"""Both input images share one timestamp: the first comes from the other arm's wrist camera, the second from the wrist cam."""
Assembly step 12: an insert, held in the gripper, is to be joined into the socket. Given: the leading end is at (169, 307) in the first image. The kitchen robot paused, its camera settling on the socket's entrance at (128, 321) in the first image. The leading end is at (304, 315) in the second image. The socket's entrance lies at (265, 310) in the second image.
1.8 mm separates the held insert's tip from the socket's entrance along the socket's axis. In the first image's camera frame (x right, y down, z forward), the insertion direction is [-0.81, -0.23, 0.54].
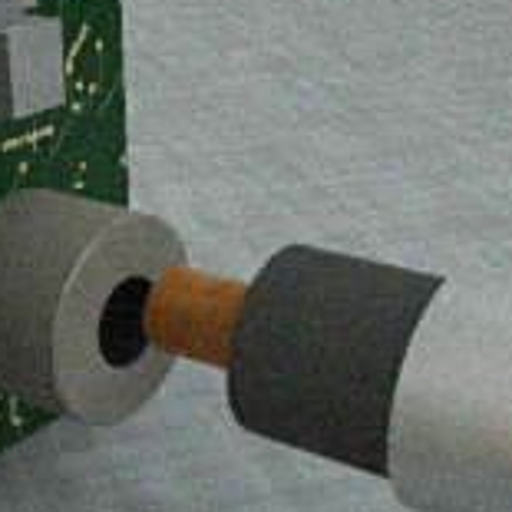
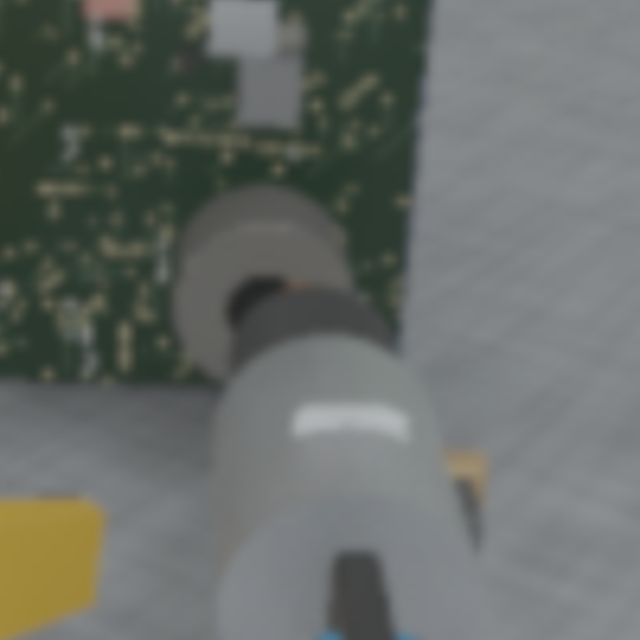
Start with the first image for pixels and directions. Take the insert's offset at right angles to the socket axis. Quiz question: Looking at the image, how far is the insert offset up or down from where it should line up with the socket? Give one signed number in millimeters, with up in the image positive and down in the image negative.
+2.9 mm

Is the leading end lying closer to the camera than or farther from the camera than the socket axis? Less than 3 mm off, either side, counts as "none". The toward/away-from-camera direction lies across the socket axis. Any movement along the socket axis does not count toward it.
farther

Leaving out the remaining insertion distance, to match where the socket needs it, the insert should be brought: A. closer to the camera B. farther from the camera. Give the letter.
A

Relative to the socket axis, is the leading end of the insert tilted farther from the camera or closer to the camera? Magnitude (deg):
0°

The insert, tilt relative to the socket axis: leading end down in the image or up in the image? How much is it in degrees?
0°
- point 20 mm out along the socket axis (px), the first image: (279, 367)
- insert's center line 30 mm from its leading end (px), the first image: (404, 375)
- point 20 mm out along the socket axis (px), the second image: (271, 374)
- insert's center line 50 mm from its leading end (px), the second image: (334, 505)
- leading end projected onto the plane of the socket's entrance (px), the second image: (303, 310)
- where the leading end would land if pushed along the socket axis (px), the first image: (156, 303)

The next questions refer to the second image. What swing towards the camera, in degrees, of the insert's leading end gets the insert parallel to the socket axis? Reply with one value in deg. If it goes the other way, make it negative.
0
